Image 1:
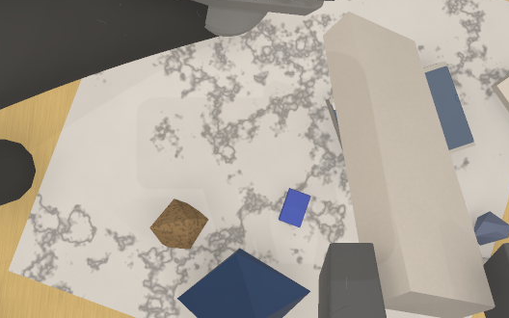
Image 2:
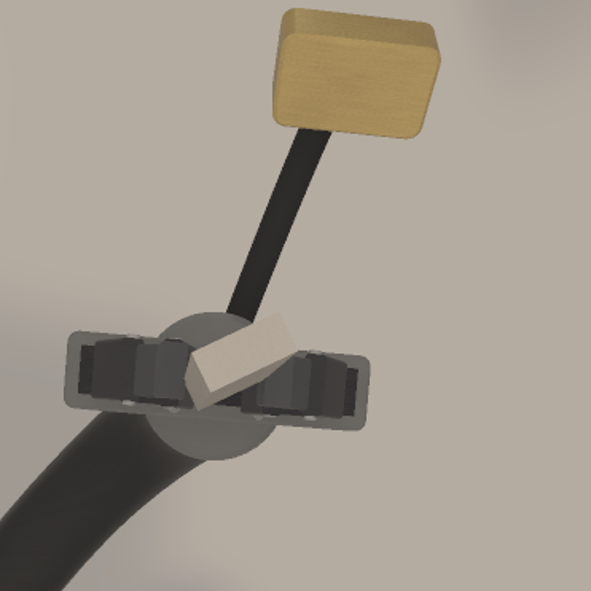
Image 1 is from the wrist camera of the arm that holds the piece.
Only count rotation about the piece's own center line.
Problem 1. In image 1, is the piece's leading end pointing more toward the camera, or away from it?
away
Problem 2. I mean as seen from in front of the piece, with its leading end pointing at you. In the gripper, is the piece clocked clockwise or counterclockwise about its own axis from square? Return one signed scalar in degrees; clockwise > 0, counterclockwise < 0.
-30
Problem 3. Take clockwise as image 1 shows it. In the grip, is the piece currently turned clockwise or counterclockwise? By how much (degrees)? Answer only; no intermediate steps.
clockwise, 30 degrees
